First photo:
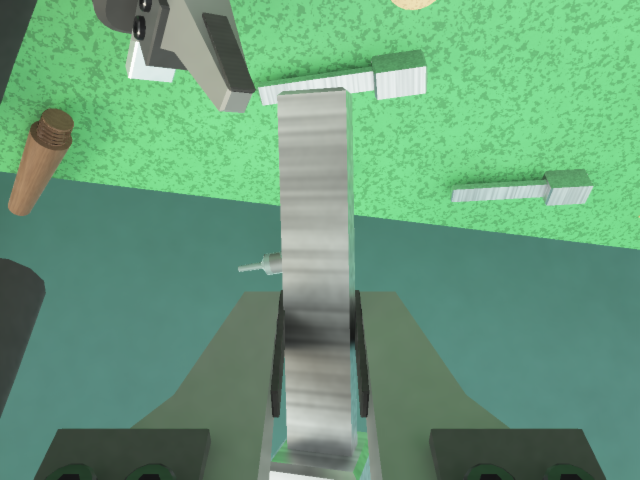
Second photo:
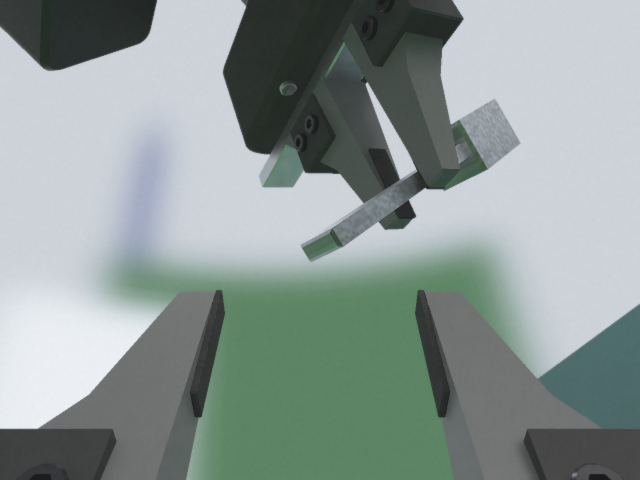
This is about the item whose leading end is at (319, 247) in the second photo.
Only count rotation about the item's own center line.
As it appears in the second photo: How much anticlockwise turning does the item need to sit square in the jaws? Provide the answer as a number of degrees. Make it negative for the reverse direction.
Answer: 16
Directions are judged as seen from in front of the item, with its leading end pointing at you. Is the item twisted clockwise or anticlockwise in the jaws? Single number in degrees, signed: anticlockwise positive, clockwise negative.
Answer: -16
